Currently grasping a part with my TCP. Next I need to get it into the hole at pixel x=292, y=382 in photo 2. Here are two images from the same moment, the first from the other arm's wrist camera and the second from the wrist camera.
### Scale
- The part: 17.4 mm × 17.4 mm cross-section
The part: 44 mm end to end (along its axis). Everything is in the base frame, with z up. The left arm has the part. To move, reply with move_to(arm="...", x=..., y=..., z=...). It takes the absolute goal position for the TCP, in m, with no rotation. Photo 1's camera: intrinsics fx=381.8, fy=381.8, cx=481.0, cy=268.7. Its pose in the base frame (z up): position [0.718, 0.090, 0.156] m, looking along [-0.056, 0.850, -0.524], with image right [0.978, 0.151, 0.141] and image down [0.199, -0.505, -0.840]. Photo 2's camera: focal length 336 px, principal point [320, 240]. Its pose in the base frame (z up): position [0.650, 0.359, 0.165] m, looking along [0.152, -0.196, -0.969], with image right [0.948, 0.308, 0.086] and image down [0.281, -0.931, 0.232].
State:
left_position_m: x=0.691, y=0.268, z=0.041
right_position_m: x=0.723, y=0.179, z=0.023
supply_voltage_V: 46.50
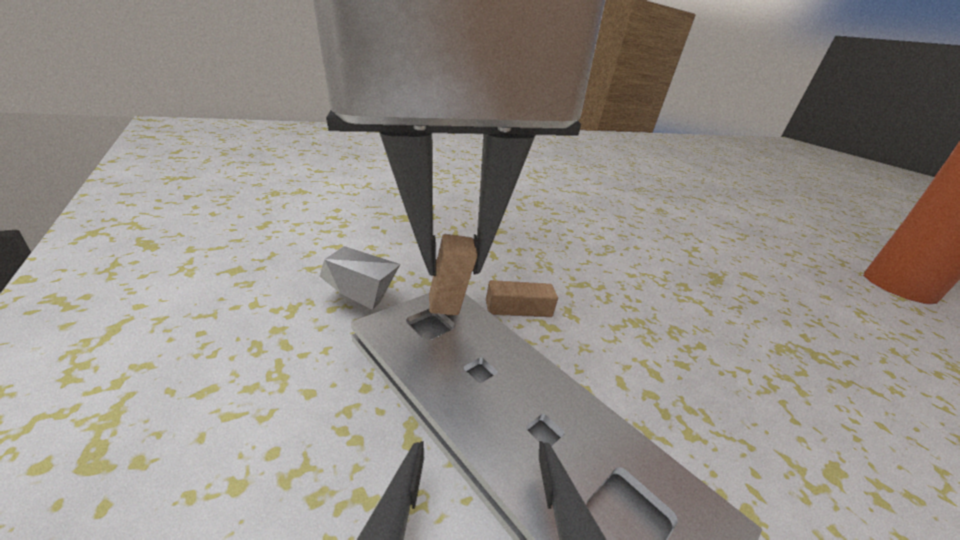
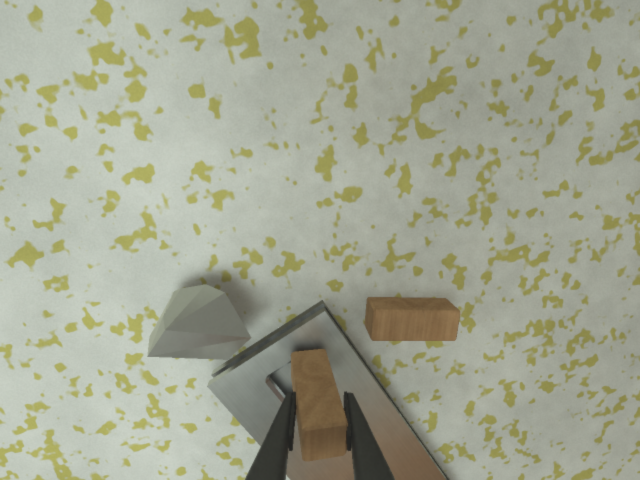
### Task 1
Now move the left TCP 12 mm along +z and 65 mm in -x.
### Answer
move_to(arm="left", x=0.626, y=0.268, z=0.053)
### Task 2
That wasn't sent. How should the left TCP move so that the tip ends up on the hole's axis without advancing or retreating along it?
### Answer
move_to(arm="left", x=0.687, y=0.253, z=0.041)
